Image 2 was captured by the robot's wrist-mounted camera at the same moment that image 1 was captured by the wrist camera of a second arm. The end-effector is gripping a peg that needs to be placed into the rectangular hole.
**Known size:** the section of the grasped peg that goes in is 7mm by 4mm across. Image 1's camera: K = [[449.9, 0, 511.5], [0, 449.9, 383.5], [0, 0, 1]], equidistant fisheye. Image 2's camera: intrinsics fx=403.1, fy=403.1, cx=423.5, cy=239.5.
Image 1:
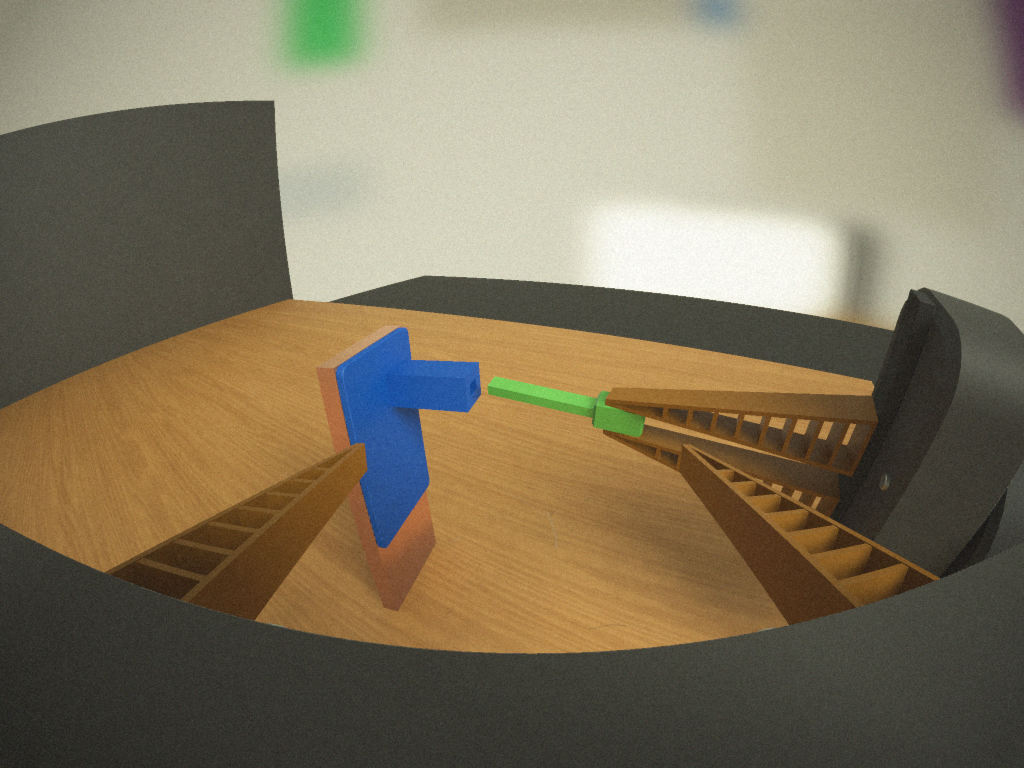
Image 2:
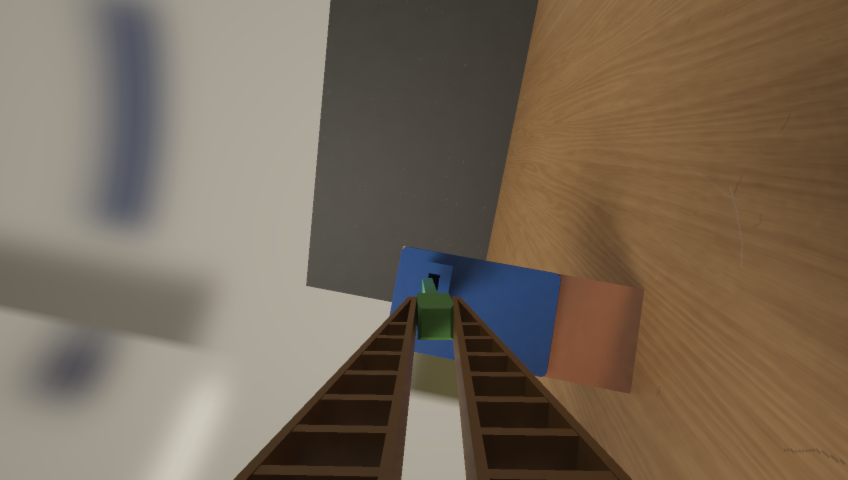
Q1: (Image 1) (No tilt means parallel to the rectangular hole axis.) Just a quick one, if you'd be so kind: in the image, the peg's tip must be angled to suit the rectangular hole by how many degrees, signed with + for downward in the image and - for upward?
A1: +8.9°
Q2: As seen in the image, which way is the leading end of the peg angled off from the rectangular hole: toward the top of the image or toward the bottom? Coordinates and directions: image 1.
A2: top
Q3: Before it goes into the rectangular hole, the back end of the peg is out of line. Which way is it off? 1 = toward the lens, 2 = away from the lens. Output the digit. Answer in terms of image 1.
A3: 1
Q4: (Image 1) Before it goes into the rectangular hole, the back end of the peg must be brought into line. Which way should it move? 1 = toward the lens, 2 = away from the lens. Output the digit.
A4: 2
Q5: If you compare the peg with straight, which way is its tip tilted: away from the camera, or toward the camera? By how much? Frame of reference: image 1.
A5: Away from the camera, 4.4 degrees
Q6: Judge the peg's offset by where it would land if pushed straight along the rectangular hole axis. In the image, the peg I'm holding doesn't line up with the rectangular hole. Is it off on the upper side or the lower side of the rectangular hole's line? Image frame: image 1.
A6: upper
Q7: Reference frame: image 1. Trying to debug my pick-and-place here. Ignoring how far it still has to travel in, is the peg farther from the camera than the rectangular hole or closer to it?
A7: Closer
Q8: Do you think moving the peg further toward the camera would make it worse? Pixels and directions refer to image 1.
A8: Yes
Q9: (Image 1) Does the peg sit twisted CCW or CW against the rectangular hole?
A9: It sits twisted 10.2° CCW.
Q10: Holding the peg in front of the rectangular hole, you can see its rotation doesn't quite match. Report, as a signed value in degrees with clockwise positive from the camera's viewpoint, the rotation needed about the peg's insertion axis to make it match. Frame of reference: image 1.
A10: +10.2 degrees
